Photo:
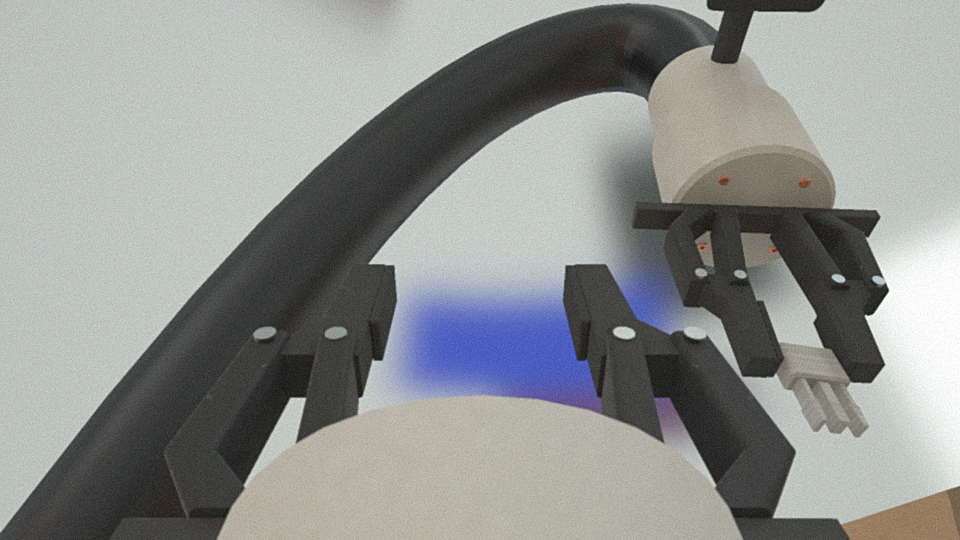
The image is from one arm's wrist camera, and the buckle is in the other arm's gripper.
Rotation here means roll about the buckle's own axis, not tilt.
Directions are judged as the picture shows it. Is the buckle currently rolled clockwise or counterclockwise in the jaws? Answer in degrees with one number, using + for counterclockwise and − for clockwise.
-10

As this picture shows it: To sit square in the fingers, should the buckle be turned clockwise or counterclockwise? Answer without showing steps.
counterclockwise
